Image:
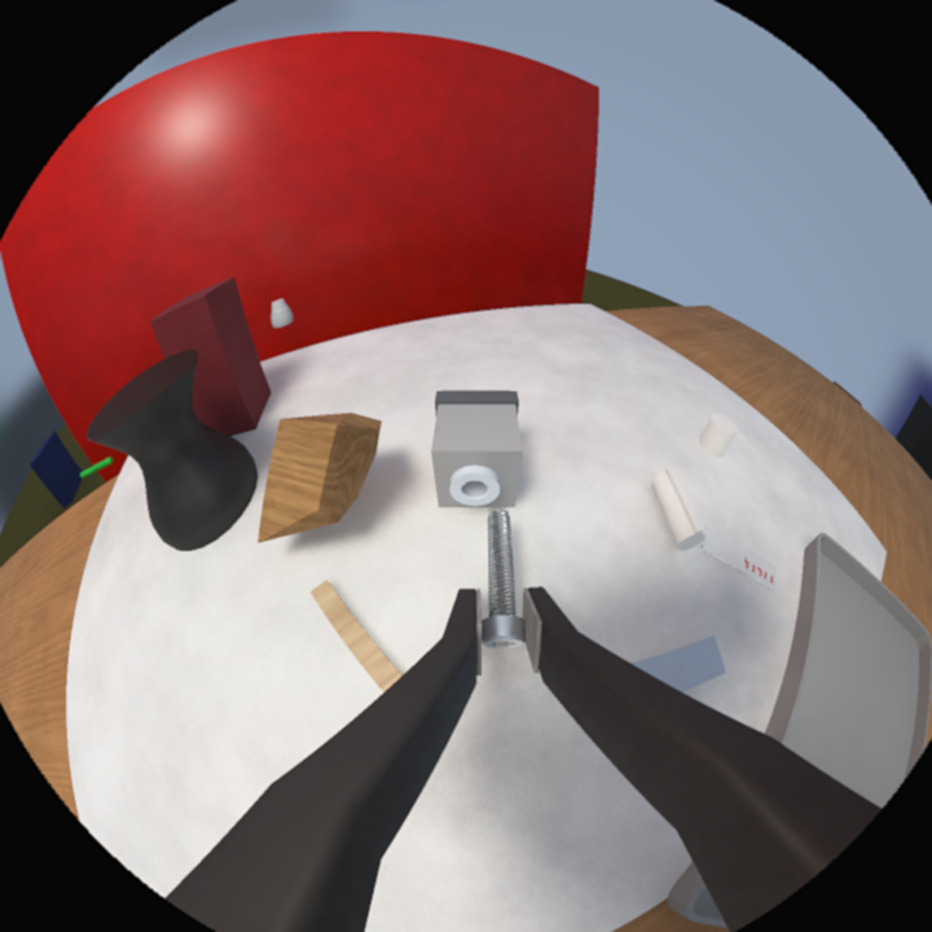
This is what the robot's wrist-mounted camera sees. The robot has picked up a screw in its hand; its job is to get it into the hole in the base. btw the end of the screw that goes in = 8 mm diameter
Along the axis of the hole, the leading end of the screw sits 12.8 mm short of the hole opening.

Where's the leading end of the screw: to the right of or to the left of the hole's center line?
Right
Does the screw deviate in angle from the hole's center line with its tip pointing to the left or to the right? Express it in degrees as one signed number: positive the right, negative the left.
1
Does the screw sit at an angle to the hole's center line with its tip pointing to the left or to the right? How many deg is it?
1° right
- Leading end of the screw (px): [498, 515]
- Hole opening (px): [474, 490]
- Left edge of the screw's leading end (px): [487, 515]
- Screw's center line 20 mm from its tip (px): [500, 567]
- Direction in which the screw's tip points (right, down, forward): [0.01, -0.72, 0.70]
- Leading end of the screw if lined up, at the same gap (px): [474, 518]
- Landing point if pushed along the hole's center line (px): [497, 487]
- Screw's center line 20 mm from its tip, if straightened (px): [501, 567]
